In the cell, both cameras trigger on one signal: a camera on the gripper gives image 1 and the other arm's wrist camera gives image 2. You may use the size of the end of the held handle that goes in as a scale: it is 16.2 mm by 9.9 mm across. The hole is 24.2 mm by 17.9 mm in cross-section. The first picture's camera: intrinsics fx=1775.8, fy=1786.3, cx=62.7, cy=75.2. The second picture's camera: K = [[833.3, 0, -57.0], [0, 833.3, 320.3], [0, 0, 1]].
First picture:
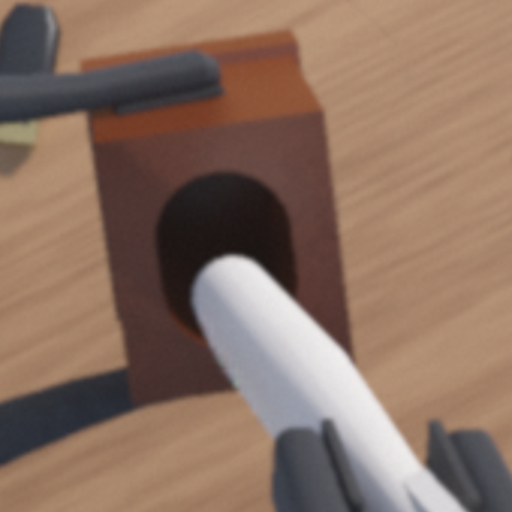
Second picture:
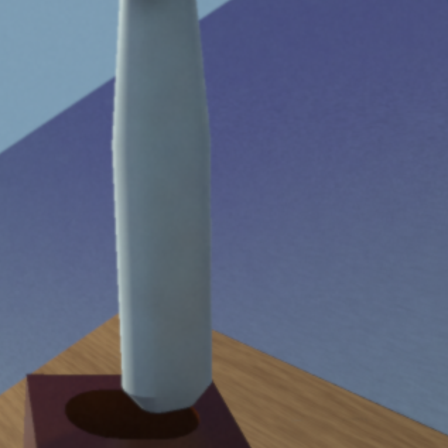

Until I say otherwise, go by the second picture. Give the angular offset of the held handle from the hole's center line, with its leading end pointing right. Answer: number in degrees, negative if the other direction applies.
7.2

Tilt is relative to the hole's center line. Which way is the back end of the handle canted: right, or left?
It's canted left.

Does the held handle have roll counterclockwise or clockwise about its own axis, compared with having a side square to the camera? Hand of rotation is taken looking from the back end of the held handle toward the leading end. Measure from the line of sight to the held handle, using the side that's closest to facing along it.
counterclockwise

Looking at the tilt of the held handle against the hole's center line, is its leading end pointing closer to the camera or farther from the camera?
closer

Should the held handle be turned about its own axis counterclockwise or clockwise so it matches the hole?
clockwise

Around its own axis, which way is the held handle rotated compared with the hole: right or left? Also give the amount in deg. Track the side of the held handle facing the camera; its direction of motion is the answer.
15.1° right

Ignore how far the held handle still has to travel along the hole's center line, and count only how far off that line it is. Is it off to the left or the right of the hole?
right

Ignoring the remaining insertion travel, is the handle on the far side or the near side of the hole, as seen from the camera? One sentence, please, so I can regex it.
It is on the far side.

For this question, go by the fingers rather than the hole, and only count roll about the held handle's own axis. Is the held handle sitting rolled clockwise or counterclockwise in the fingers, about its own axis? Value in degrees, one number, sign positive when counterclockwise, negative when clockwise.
24.9
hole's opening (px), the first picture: [226, 260]
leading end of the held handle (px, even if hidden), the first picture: [235, 311]
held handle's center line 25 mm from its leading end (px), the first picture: [274, 358]
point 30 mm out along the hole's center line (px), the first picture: [248, 341]
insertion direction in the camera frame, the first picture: [0.01, -0.21, 0.98]
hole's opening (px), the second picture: [131, 413]
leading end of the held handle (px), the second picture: [167, 403]
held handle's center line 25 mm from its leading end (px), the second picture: [164, 269]
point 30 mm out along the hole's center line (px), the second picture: [147, 257]
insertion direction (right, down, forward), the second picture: [0.00, 0.91, 0.40]
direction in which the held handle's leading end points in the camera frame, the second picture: [0.10, 0.95, 0.30]
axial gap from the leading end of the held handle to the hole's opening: 1.9 mm
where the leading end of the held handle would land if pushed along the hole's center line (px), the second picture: [166, 413]
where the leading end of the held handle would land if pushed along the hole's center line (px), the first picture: [234, 306]
